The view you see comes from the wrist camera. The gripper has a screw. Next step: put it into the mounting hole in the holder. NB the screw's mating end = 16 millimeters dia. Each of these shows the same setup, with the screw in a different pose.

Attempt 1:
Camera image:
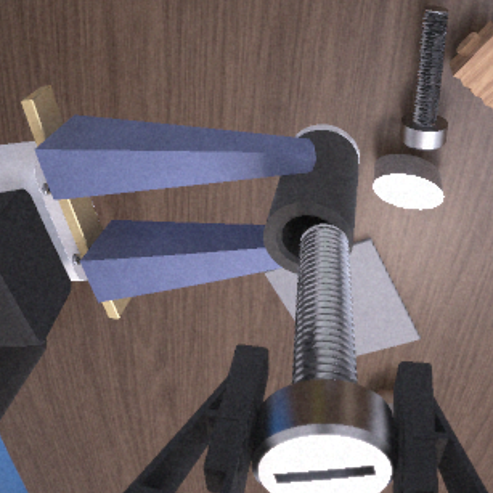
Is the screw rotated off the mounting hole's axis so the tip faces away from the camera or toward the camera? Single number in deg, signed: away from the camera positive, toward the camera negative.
+3.3
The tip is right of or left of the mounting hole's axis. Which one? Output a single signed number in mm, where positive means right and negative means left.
+5.3

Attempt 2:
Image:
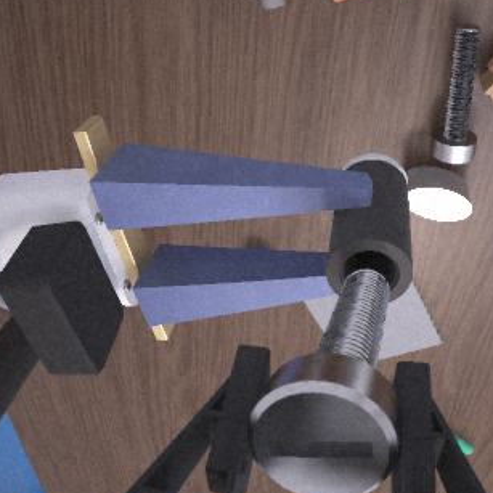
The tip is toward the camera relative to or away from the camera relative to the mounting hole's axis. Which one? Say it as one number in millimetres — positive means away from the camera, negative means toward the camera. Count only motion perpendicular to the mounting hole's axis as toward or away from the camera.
+2.4
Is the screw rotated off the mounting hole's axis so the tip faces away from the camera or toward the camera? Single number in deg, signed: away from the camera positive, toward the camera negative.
+19.5
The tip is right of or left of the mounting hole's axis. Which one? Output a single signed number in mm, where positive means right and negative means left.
-0.7

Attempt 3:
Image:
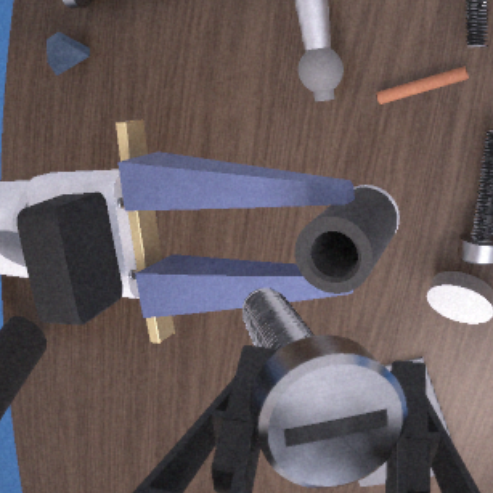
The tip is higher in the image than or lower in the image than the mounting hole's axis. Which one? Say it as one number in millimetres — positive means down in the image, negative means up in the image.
+11.9
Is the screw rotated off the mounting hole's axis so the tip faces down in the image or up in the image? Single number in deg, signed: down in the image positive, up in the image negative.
+7.2
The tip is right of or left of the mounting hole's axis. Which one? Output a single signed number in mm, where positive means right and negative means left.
-15.7

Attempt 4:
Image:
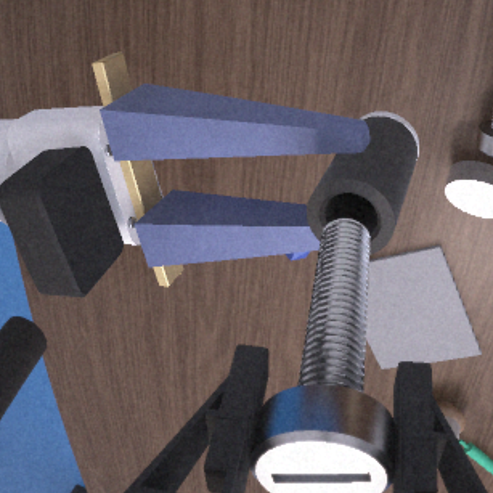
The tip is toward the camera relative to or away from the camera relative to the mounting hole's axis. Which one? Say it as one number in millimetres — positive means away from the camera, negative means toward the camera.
+3.9

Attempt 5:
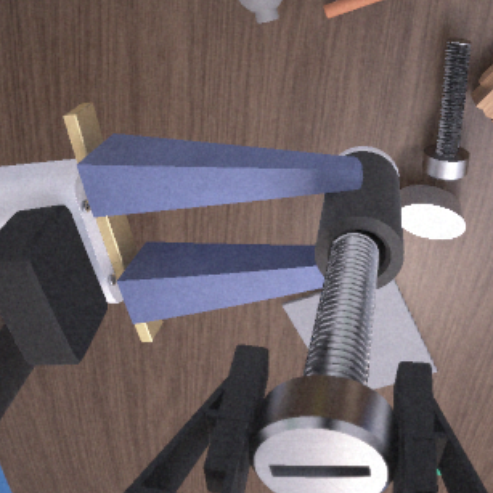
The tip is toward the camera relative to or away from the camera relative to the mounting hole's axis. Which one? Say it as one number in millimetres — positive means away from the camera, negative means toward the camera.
-1.6
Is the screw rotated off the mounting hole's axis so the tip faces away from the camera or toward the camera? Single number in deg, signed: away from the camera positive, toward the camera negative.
+1.1
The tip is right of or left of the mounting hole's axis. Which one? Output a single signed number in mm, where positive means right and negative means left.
-1.5

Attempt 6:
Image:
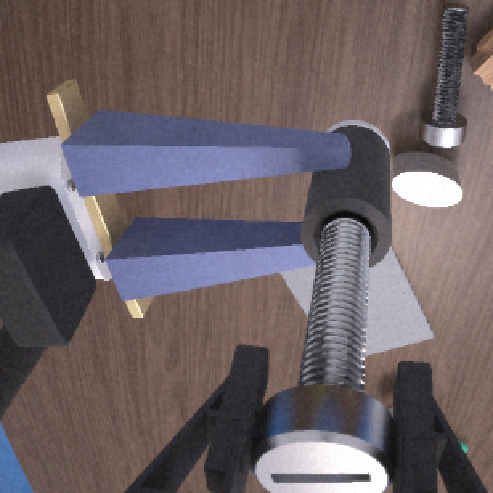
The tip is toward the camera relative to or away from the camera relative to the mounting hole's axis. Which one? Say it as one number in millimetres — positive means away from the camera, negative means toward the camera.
0.0
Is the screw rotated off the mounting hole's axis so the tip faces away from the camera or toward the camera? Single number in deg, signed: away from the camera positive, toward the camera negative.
0.0
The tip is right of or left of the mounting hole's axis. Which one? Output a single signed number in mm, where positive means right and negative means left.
0.0

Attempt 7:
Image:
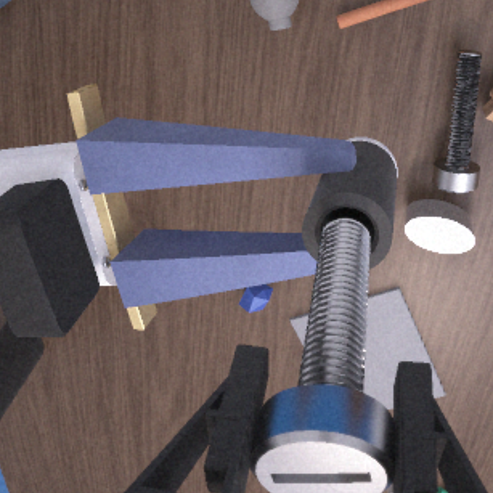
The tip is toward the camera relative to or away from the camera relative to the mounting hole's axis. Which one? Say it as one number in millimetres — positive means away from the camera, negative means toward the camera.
+0.4
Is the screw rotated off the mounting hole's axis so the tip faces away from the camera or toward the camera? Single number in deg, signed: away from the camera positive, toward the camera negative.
-7.8
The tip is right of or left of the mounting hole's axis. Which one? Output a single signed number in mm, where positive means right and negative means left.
-0.1
